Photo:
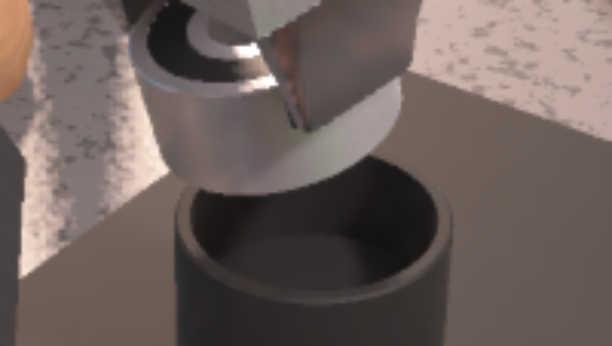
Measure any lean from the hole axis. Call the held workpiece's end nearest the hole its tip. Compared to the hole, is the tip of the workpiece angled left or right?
Right.
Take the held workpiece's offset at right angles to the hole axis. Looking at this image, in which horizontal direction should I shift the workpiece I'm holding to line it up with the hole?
To the right.
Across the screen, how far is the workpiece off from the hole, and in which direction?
4.4 mm to the left
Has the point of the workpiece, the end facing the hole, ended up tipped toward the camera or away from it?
Away from it
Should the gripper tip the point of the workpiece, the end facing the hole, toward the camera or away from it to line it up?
Toward the camera
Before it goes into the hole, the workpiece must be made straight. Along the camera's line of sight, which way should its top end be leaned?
Away from the camera
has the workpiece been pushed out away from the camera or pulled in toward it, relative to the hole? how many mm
pushed out away from the camera, 1.7 mm
